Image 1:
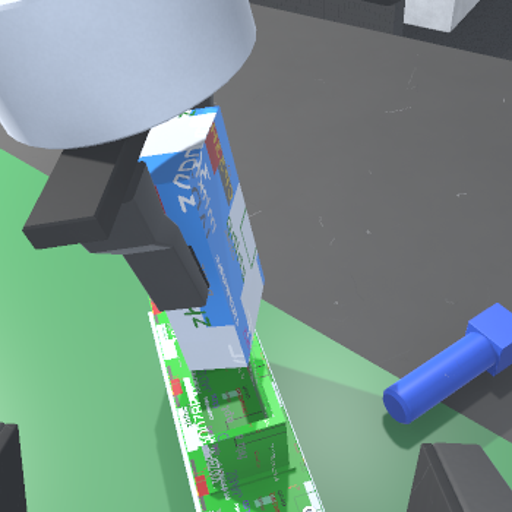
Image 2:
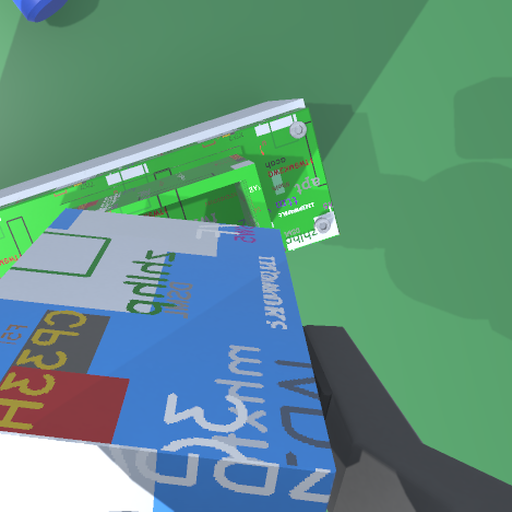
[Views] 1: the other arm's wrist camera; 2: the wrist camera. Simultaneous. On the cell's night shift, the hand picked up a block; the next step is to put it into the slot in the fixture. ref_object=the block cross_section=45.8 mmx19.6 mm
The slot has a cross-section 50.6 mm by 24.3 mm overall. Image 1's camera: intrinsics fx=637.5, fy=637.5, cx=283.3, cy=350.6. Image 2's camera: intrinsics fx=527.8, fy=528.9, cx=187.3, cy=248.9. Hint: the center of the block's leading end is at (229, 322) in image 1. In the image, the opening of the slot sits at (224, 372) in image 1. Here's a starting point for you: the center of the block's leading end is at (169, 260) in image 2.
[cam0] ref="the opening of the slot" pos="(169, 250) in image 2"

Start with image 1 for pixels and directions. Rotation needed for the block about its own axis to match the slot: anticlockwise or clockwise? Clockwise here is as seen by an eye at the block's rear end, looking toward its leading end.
anticlockwise
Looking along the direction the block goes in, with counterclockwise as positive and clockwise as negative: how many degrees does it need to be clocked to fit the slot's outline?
22°
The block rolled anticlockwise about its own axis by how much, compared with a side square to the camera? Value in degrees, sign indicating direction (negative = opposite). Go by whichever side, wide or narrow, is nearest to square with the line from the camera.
-21
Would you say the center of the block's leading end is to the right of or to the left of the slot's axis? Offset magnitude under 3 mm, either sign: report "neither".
right
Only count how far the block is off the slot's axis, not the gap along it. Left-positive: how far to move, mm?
5.2 mm
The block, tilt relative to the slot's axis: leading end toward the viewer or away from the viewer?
toward
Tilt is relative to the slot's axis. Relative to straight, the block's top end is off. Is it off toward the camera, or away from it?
away
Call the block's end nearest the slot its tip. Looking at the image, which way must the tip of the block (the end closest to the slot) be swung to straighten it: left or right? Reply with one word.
left
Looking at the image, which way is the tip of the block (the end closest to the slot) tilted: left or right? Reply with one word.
right
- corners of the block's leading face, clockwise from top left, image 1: (214, 285), (264, 280), (247, 367), (189, 371)
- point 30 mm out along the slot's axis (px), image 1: (213, 320)
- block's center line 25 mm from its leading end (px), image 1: (210, 264)
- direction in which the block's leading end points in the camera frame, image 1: [0.19, 0.72, 0.66]
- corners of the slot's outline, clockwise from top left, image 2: (65, 238), (245, 179), (269, 262), (97, 318)
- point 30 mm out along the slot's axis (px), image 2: (174, 285)
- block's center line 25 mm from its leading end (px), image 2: (153, 317)
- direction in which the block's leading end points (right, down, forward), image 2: [0.08, -0.39, 0.92]
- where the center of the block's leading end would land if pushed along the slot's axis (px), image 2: (165, 232)
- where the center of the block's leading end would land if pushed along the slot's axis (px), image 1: (237, 370)
